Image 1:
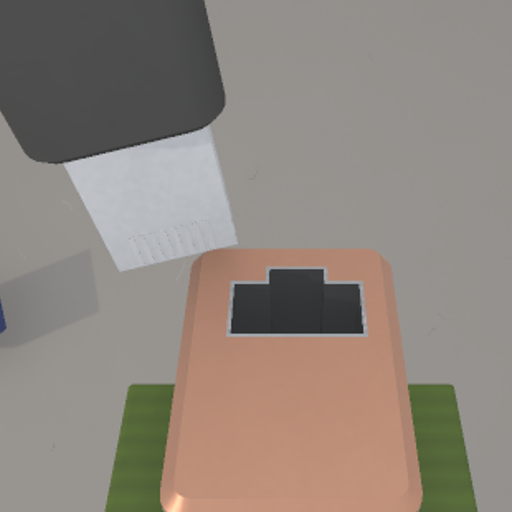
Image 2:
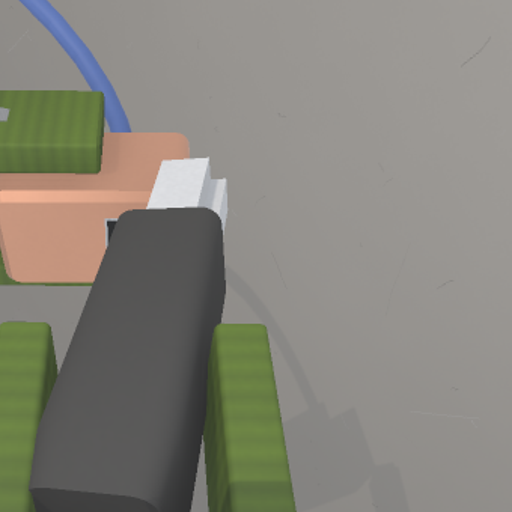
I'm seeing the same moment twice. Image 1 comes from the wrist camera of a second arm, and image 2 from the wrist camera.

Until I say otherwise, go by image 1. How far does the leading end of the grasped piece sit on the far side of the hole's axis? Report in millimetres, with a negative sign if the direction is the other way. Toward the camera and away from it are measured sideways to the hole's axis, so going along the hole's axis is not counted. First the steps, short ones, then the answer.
Image 1: tip at (175, 234), hole at (296, 308)
Image 2: tip at (189, 195), hole at (128, 248)
Let g be the gap along the axis, d the offset away from image 1's camera, and s the offset to the right in image 1
s ≈ -10.8 mm
In image 1 it looks 7.0 mm out along the axis: 0.75 g + 0.65 d + 0.08 s = 7.0
In image 2 it looks 8.9 mm across the axis (right is positive): 0.99 d + 0.12 s = 8.9
Solving: g = 1.6 mm, d = 10.3 mm
So: 10.3

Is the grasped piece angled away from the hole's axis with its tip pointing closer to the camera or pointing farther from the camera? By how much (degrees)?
farther, 10 degrees

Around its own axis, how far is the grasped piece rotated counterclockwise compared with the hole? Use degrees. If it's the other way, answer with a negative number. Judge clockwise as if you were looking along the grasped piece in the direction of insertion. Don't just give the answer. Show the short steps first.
Across its tip, its midline runs from (117, 247) to (233, 220)
Matched to the hole, that would run from (117, 239) to (233, 228)
So it's rolled about 11° counterclockwise
So: 11

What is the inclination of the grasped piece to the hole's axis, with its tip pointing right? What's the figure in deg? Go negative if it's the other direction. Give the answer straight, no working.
8

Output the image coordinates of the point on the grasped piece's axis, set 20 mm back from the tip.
(97, 26)

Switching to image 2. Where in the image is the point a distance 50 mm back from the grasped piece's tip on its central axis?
(114, 481)

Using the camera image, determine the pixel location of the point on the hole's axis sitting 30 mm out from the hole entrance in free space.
(125, 400)

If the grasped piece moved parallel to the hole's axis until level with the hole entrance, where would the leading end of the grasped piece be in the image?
(189, 188)

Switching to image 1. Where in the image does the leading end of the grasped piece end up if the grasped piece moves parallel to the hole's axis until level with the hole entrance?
(177, 247)

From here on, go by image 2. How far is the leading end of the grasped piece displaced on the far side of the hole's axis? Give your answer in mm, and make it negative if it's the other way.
-11.3

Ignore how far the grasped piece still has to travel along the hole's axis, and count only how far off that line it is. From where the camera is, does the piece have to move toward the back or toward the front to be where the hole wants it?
back
